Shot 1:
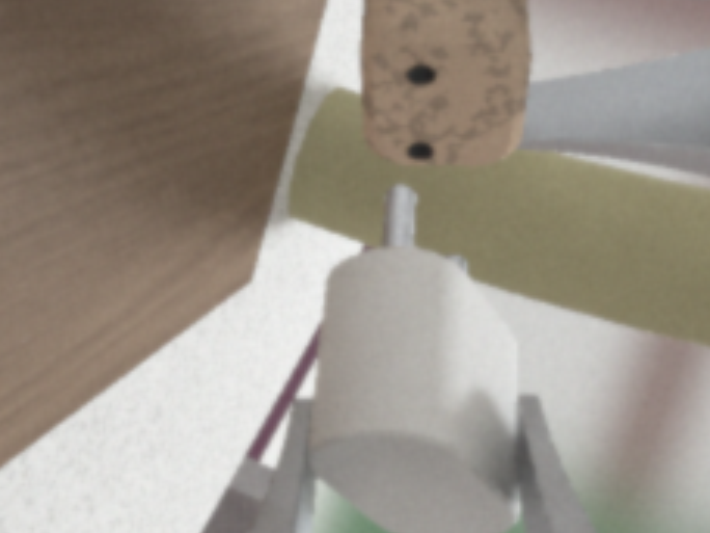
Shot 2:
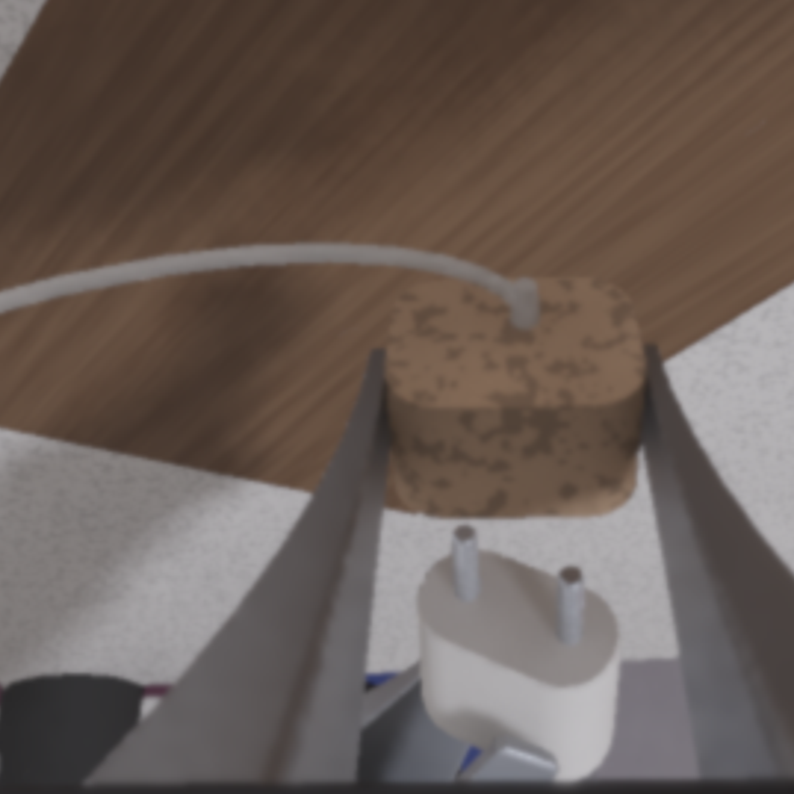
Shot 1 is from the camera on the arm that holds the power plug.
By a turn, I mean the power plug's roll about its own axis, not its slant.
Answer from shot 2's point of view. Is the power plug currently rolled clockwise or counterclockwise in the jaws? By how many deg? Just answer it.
26° clockwise
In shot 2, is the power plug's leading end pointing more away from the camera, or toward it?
Toward
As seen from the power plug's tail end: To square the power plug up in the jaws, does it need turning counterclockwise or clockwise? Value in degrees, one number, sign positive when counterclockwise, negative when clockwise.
-26
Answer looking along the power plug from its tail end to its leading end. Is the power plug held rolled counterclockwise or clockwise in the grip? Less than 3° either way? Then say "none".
Counterclockwise
